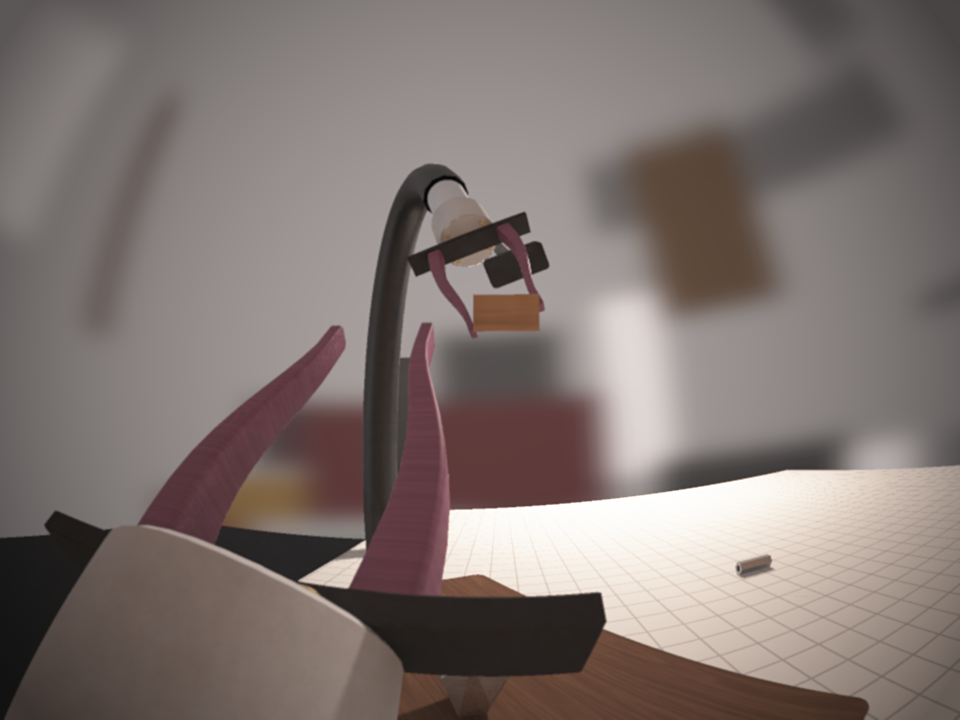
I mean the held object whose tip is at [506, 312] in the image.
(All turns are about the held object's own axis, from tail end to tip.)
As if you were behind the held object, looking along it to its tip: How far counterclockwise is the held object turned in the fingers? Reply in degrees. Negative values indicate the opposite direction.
20.9
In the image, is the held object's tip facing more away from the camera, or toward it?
toward
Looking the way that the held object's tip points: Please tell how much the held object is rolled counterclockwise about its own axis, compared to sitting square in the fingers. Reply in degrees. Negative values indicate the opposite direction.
20.9
